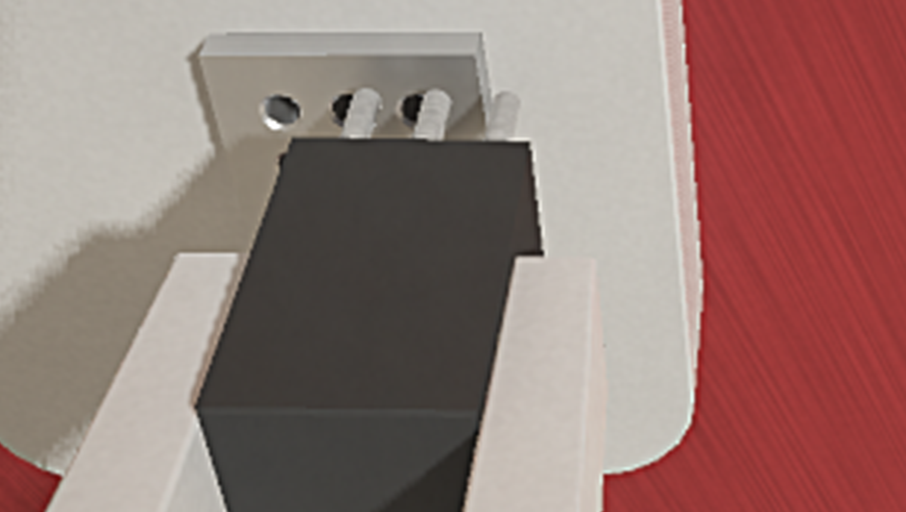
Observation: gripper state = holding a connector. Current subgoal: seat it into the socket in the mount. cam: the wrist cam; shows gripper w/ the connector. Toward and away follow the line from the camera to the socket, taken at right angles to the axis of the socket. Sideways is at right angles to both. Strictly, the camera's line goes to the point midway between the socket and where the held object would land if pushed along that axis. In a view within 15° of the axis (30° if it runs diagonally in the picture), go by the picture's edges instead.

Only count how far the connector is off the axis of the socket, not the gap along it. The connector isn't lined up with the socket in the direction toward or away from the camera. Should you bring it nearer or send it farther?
Farther
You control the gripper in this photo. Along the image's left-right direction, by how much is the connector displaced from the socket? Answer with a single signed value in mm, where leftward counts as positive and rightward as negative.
-5.7 mm
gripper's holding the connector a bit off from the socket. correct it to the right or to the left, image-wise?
to the left
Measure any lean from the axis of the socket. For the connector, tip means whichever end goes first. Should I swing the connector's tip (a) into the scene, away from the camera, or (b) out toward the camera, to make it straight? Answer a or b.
a
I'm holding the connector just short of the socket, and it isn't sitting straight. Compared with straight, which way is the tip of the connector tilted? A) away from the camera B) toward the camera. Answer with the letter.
B
